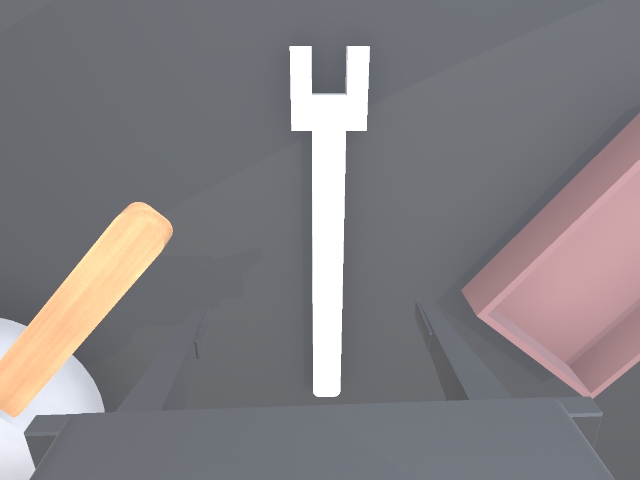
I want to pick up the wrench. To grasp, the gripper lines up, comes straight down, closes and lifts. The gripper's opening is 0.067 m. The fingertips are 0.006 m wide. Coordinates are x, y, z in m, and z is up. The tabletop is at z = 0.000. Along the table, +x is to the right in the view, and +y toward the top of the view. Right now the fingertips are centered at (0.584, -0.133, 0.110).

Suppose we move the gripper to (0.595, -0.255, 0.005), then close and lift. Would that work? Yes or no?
No

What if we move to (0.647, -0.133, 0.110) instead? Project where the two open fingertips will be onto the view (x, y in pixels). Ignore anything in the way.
(402, 312) and (602, 306)

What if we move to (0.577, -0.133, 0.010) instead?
(232, 213) and (361, 209)

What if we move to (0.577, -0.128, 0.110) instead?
(187, 302) and (393, 295)

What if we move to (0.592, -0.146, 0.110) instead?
(237, 349) and (434, 342)
